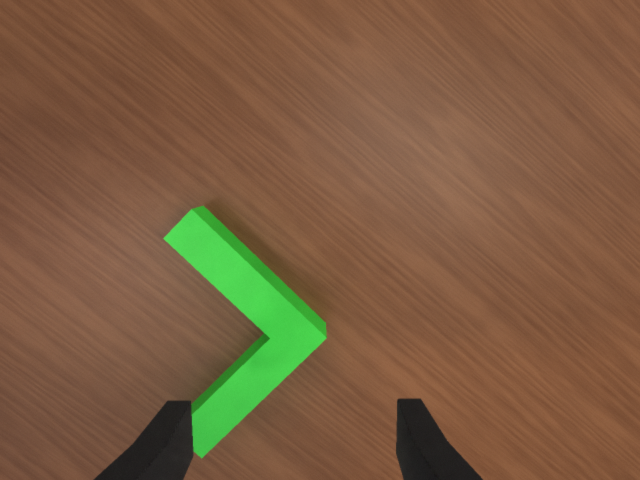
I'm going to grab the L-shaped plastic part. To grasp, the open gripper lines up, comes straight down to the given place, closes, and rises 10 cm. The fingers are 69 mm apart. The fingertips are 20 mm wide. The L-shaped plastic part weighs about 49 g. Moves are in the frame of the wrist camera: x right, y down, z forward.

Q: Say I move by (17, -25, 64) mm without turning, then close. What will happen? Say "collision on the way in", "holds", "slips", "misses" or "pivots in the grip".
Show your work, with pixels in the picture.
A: Open fingertips: (264, 320) and (408, 319)
Their height above the table: 6 mm
Way in: a finger hits the L-shaped plastic part at (255, 352).
Answer: collision on the way in
